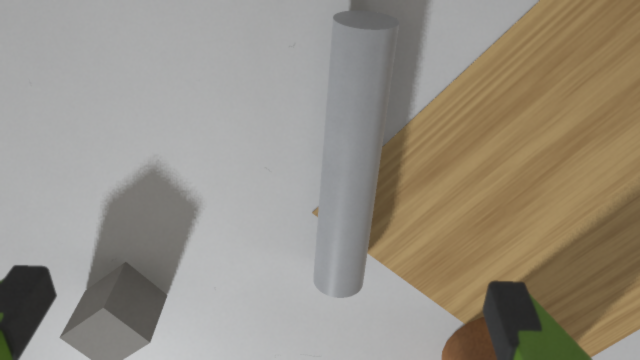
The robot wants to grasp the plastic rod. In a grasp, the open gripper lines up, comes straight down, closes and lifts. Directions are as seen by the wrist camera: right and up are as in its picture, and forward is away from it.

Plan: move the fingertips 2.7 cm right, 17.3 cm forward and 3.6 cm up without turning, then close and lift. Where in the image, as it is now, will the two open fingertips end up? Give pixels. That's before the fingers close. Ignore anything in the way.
(252, 157) and (440, 163)

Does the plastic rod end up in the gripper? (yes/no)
yes

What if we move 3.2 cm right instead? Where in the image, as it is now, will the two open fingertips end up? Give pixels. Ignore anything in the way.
(185, 281) and (617, 295)

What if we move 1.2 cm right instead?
(103, 281) and (534, 295)

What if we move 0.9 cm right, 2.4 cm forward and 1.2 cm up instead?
(125, 223) and (492, 235)
